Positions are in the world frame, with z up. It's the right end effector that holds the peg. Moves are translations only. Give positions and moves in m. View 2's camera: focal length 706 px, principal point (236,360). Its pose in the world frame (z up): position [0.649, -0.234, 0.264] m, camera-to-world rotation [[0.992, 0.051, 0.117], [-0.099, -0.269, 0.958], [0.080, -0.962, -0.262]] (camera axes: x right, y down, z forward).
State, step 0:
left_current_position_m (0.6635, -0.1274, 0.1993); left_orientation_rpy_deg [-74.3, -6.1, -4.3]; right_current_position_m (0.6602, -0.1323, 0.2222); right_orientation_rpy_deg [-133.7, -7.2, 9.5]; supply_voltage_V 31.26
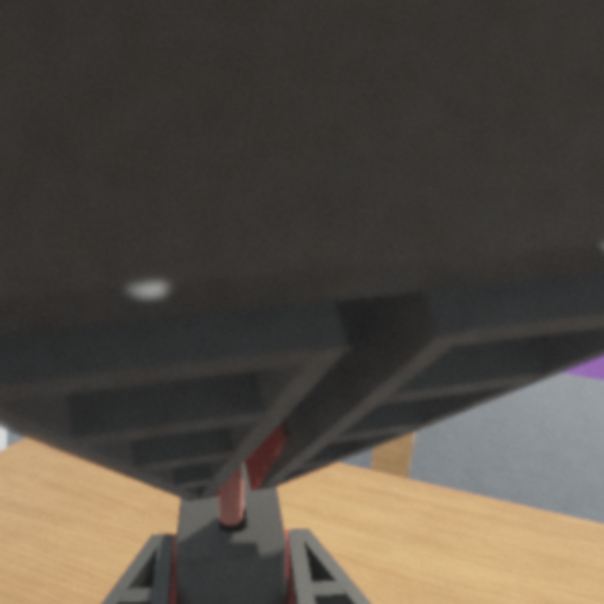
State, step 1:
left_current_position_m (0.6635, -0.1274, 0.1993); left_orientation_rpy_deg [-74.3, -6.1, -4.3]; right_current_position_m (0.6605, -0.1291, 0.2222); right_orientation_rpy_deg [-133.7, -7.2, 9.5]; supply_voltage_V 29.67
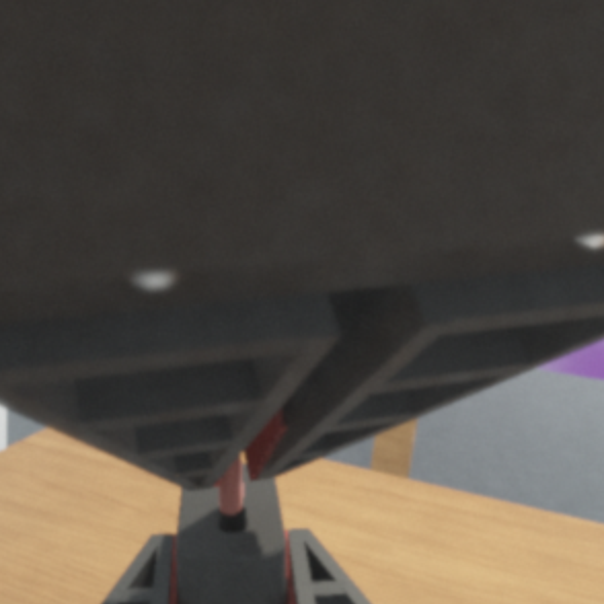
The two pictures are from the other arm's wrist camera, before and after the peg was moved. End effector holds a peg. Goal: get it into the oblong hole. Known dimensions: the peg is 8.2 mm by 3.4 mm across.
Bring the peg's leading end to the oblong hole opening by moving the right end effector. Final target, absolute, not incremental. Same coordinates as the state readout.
(0.6606, -0.1309, 0.2207)
